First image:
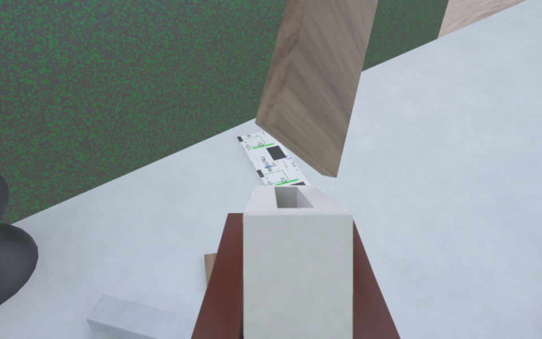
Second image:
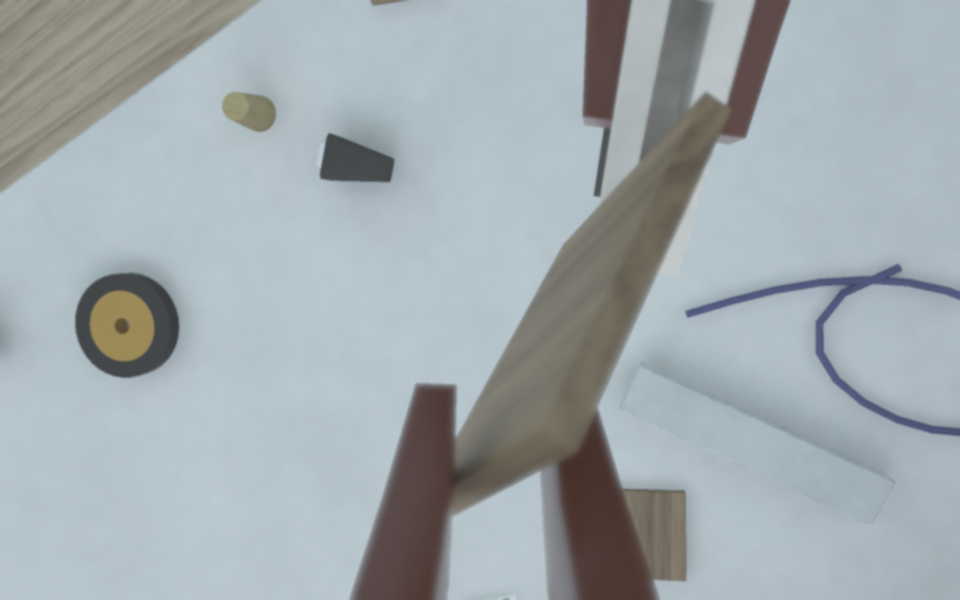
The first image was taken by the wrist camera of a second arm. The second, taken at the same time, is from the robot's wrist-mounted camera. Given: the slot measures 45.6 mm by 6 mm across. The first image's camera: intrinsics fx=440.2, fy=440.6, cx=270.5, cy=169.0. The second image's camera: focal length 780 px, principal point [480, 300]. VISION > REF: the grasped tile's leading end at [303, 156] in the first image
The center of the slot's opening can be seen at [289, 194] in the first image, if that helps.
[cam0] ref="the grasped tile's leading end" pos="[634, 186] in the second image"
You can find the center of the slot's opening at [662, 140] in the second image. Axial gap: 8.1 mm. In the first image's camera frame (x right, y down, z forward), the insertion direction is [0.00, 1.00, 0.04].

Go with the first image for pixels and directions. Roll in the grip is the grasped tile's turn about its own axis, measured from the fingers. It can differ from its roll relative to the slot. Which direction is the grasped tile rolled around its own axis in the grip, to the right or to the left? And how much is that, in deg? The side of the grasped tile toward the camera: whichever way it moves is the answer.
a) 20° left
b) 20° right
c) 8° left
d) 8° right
a
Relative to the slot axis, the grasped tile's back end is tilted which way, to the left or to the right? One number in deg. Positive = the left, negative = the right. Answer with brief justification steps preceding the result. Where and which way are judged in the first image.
Leading end at [303, 156]
30 mm back along its center line: [334, 30]
If it were straight, that would be at [303, 17]
The difference has a component of 32.2 px to the right
At about 4.51 px/mm, that's 32.2 / 4.51 = 7.1 mm
Its back end leans asin(7.1 / 30) = 14° that way, so its leading end points to the left
Final answer: -14
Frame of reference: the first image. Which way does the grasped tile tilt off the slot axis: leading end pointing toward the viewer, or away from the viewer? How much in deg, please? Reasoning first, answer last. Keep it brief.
If it were straight, the grasped tile would be seen about 90° from end-on
It's seen about 100° from end-on
Its back end leans 100 - 90 = 10° away from the viewer, so its leading end points toward the viewer
Final answer: toward, 10°
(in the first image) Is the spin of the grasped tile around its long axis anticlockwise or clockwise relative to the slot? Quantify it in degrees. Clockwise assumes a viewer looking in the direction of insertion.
clockwise, 24°
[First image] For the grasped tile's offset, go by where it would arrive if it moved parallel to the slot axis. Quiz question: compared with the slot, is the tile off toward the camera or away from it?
Away from it
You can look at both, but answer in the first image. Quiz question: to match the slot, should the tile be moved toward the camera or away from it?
Toward it
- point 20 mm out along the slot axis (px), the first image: [289, 99]
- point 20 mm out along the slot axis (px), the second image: [656, 218]
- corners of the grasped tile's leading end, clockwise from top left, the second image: [706, 89], [732, 108], [582, 256], [563, 244]
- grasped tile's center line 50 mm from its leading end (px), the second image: [495, 457]
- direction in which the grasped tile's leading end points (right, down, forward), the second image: [0.44, -0.73, 0.52]
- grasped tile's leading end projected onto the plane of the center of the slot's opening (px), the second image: [637, 157]
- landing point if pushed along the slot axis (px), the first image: [303, 193]
